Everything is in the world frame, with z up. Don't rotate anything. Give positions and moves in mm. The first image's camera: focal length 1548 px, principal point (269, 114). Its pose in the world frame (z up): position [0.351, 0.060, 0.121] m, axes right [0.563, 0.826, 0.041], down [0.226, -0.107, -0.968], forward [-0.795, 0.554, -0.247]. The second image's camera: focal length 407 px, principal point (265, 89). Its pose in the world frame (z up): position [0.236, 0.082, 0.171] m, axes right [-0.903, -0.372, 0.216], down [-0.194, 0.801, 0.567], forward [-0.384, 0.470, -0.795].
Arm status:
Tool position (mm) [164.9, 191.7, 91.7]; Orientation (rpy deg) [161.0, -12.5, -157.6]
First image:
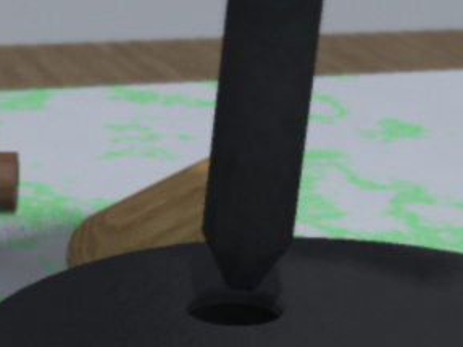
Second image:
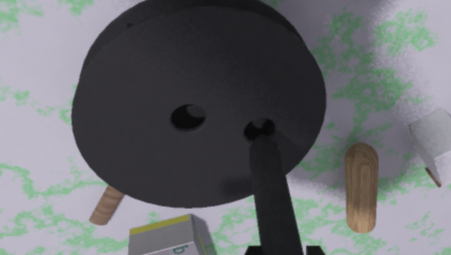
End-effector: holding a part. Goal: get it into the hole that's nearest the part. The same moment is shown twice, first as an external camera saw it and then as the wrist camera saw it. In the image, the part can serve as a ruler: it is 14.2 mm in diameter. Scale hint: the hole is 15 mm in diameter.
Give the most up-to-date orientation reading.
[161.0, -12.5, -157.6]
